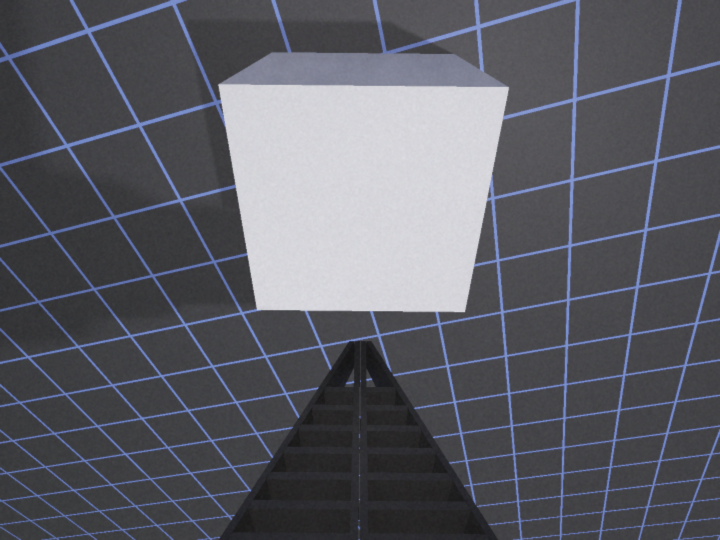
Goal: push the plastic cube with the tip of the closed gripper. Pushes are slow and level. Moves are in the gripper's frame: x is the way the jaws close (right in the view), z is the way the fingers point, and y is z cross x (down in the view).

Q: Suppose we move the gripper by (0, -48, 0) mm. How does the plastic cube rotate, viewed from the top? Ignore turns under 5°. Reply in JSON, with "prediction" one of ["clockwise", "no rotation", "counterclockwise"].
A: {"prediction": "no rotation"}

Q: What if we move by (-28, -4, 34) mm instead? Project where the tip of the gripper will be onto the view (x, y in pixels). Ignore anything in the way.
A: (284, 277)

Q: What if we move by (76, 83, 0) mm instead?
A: (545, 501)

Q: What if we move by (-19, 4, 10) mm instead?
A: (300, 339)

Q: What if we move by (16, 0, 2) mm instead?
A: (413, 350)

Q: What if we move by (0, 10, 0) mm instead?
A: (360, 377)

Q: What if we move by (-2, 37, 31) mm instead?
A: (354, 364)

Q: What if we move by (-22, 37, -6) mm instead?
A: (294, 445)
